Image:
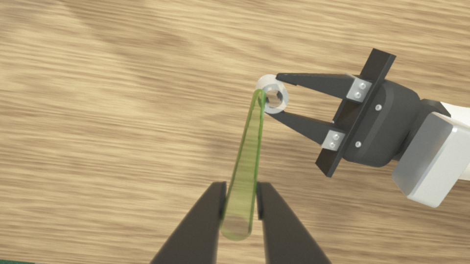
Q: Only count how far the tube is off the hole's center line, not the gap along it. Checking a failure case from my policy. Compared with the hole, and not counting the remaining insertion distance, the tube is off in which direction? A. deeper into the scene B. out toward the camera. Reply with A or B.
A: B
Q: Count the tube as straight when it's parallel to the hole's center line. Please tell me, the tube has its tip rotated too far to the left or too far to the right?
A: Too far to the right.
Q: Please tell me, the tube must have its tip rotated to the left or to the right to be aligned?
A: To the left.
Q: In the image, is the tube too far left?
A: Yes
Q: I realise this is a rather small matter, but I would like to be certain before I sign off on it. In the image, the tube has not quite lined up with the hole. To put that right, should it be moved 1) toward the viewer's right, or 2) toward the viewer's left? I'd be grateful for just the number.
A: 1
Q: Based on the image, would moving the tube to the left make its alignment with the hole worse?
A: Yes
